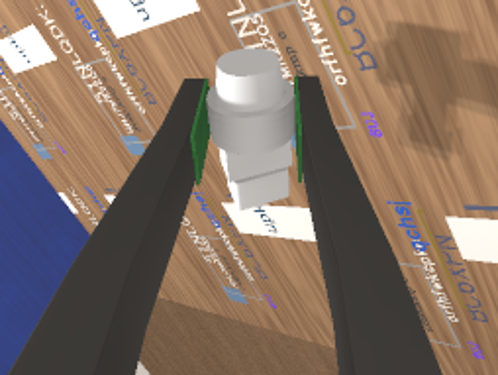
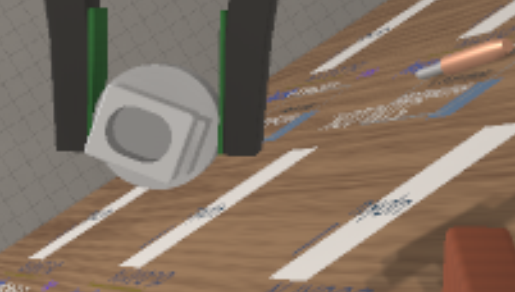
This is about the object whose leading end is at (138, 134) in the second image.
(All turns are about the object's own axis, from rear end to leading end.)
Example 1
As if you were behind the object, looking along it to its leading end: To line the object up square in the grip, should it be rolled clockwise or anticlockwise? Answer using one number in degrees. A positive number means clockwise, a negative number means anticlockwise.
19.4

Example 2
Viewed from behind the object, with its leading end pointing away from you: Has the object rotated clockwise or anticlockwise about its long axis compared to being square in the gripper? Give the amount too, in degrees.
19.4 deg anticlockwise

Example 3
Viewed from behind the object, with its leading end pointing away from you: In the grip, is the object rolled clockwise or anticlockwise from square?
anticlockwise
